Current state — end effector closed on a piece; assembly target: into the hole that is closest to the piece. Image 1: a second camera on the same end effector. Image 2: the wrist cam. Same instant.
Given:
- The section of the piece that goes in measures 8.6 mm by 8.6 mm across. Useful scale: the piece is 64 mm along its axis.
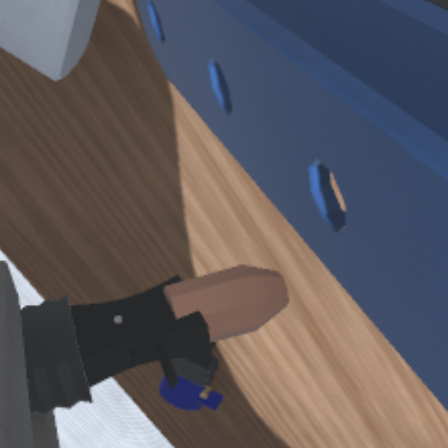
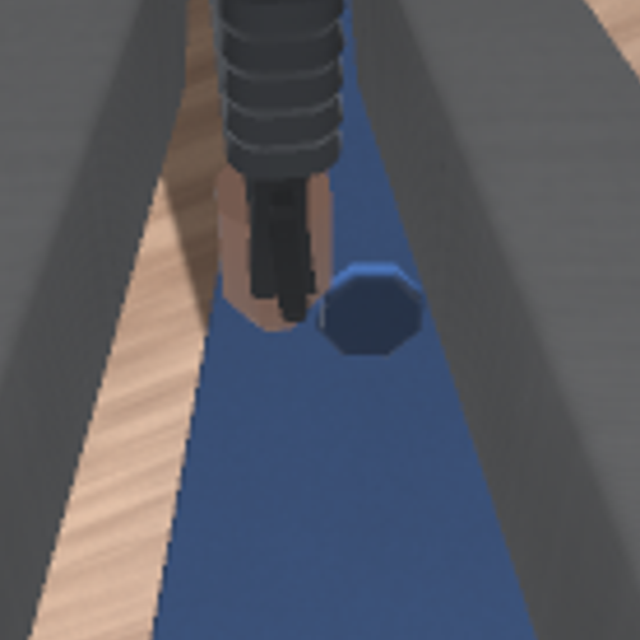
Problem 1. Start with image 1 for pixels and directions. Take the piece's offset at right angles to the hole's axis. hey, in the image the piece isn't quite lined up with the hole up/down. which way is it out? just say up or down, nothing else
down

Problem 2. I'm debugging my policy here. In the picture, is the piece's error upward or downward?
Downward

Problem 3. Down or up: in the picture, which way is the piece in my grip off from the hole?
down

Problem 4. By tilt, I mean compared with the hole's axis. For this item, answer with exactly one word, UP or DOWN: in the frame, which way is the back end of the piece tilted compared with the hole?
UP

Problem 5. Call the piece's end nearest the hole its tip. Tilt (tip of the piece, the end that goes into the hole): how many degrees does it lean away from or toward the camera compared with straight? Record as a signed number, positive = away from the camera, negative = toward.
3°

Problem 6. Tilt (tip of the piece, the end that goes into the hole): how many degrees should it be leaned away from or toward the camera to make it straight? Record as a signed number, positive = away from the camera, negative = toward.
-3°
